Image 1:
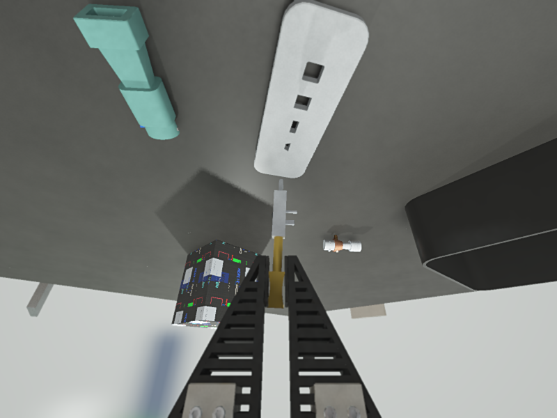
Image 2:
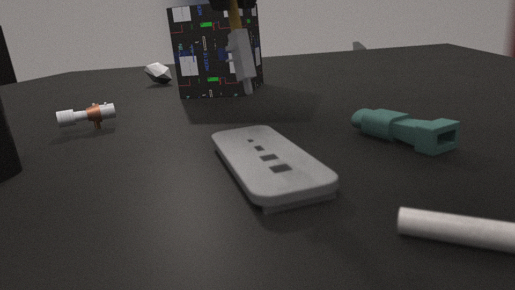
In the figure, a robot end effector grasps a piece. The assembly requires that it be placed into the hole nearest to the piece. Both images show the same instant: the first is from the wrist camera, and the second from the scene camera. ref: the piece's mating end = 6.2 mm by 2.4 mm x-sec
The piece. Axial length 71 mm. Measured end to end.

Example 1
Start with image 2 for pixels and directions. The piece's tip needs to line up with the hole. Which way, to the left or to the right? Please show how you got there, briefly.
Tip at (249, 93), hole at (250, 140)
Gap along the axis ≈ 25.7 mm
Pushed straight in, it lands at (254, 138)
Its miss has a component of 3.5 px to the right
Scale that way ≈ 1.75 px/mm
Offset = 3.5 / 1.75 = 2.0 mm
Answer: Left
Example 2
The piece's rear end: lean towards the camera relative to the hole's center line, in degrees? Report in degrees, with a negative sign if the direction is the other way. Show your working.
If it were straight, the piece would be seen about 80° from end-on
It's seen about 95° from end-on
Its rear end leans 95 - 80 = 15° further from the camera, so its tip points nearer to the camera
Answer: -15
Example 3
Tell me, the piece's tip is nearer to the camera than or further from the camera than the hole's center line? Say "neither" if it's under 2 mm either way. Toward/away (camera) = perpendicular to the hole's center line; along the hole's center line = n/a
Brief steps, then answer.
Image 2: tip at (249, 93), hole at (250, 140)
Image 1: tip at (281, 180), hole at (287, 147)
Let g be the gap along the axis, d the offset away from image 2's camera, and s the offset to the right in image 2
s ≈ 2.0 mm
In image 2 it looks 25.7 mm out along the axis: 0.96 g + 0.29 d = 25.7
In image 1 it looks -3.7 mm across the axis (right is positive): -0.49 d - 0.87 s = -3.7
Solving: g = 25.6 mm, d = 4.0 mm
Answer: Further
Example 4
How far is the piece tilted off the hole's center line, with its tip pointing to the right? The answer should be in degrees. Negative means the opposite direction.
+6
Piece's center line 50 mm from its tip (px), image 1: (277, 264)
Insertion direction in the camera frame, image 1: [0.01, -0.85, 0.52]
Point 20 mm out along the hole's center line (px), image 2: (247, 105)
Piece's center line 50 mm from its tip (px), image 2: (231, 4)
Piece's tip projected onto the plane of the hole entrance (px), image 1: (281, 149)
